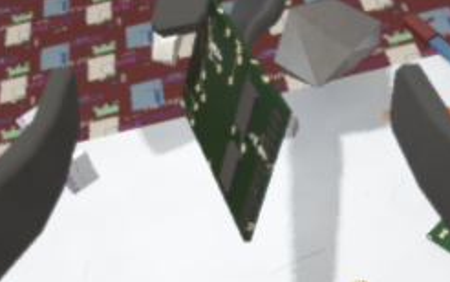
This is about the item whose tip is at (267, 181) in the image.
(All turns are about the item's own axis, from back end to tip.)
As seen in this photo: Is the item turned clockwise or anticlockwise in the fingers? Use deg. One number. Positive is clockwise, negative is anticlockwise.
32

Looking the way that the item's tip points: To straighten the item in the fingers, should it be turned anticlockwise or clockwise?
Clockwise

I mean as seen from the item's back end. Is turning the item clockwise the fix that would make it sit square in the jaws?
Yes

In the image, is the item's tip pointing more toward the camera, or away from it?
Toward

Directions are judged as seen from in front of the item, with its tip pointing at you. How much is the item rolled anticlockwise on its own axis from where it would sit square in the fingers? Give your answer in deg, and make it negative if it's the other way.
-32
